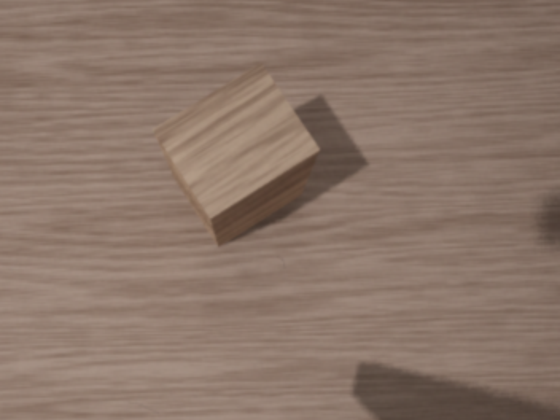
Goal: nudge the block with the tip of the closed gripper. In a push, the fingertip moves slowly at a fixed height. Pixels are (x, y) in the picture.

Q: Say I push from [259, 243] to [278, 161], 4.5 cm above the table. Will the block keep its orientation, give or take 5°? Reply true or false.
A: false
